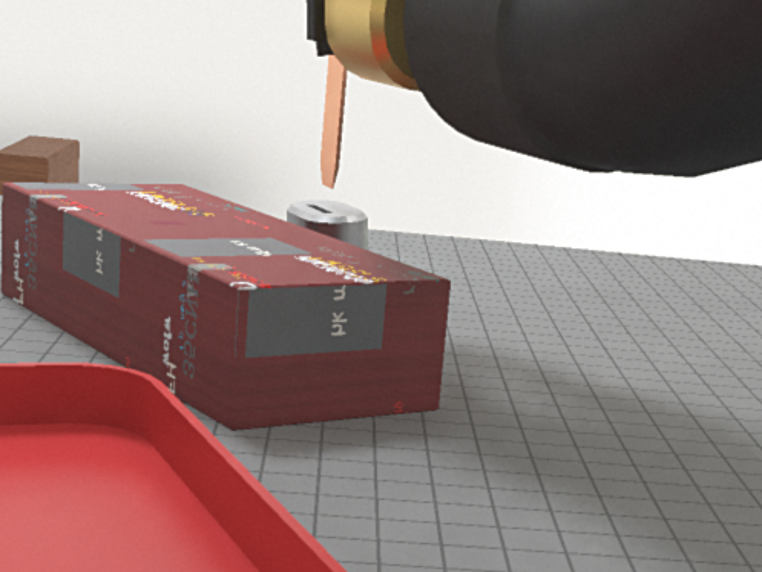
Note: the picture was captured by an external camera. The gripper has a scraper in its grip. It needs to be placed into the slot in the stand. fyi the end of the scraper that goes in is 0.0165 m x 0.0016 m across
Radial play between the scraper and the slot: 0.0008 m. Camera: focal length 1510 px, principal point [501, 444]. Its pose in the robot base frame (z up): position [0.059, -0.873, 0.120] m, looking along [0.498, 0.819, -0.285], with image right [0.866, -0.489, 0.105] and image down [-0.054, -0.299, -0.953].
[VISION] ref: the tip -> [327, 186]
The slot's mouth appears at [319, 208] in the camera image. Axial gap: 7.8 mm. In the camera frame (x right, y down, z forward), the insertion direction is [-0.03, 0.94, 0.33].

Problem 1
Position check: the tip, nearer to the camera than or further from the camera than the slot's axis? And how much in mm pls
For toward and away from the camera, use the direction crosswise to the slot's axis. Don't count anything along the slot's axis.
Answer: Unclear from this view: somewhere between 2.0 mm nearer and 11.0 mm further. I'd look again from closer, or from another side.

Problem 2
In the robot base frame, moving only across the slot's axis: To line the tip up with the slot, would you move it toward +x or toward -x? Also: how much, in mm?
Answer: 3.4 mm -x

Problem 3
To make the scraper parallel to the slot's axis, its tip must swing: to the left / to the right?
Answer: Right

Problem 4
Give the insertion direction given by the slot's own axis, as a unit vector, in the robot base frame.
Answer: [0.09, 0.00, -1.00]

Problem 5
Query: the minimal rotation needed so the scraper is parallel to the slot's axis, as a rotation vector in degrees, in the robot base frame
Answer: [0, -6, 0]

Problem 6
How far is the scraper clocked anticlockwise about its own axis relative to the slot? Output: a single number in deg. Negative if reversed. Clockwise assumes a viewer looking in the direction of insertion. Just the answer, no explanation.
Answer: -4

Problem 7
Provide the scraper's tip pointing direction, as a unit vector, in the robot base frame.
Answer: [-0.01, 0.01, -1.00]

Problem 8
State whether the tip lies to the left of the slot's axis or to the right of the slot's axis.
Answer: Right

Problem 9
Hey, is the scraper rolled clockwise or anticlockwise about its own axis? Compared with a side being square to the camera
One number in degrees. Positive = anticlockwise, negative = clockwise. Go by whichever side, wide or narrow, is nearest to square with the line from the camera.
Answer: 20

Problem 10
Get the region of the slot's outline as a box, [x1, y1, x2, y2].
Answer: [305, 204, 333, 213]

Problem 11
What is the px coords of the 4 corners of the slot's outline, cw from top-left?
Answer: [305, 204], [313, 204], [333, 213], [324, 213]

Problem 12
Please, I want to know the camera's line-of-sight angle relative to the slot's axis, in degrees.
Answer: 80

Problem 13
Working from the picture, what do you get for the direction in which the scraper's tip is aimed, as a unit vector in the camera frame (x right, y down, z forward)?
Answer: [-0.12, 0.95, 0.29]

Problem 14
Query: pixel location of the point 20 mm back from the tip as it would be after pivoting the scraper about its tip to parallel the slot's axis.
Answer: [327, 130]

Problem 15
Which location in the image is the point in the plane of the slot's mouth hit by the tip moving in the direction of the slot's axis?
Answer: [327, 208]

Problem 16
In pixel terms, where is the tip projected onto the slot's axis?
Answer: [318, 187]
